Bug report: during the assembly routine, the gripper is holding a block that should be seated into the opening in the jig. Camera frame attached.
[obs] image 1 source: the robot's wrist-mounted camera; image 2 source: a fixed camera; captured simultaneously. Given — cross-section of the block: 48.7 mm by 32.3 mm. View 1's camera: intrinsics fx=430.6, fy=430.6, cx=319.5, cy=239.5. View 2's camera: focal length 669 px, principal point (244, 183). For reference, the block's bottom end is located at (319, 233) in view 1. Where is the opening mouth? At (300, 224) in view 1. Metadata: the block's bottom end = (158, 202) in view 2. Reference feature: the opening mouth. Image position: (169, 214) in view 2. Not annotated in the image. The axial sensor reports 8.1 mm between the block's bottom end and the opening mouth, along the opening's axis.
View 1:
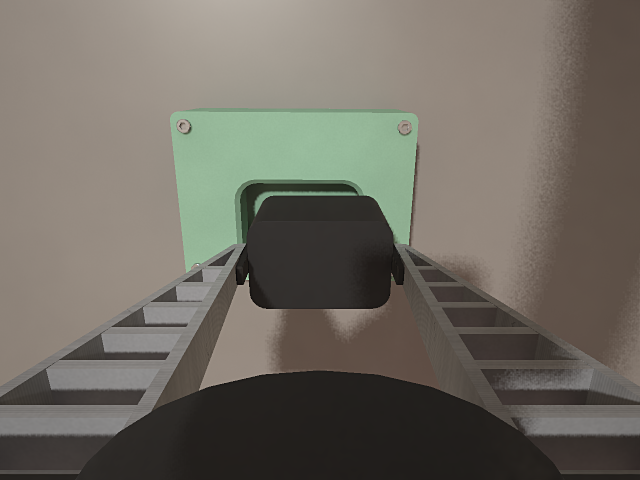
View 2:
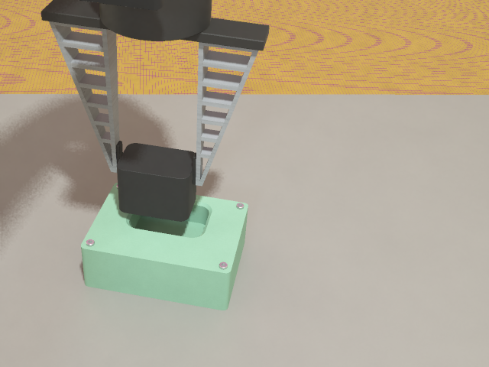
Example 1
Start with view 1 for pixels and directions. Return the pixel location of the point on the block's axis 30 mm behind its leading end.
(320, 260)

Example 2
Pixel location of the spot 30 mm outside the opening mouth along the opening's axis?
(296, 248)

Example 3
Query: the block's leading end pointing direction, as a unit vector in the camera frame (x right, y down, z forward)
[0.00, -0.33, 0.94]

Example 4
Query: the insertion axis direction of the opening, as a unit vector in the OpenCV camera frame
[0.00, -0.33, 0.94]

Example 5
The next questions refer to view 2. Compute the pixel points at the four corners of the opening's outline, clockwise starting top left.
(141, 193), (211, 205), (200, 237), (126, 224)

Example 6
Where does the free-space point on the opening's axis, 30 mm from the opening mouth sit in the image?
(169, 180)

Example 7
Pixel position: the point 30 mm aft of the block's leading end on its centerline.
(157, 167)

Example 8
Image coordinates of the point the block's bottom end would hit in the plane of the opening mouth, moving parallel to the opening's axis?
(158, 211)

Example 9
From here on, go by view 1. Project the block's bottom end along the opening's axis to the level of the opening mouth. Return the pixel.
(319, 227)

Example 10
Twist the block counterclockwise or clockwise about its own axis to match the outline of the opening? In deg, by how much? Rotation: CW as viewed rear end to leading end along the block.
0°

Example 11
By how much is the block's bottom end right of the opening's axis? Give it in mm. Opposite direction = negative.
9

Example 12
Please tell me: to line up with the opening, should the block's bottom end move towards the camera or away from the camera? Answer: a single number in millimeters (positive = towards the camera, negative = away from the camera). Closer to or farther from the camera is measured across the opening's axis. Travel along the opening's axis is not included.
1

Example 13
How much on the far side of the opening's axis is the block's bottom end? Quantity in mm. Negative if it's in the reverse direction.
1

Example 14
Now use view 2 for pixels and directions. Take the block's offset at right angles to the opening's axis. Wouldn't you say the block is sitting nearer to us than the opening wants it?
No

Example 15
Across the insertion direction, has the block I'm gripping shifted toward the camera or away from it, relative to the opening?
It has shifted away from the camera.

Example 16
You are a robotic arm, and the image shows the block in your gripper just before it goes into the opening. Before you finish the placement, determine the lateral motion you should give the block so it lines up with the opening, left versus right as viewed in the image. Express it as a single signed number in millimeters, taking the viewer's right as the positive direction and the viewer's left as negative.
+8 mm

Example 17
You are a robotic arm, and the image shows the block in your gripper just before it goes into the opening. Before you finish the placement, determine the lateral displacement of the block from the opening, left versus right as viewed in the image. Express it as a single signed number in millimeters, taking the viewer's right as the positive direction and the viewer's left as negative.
-8 mm
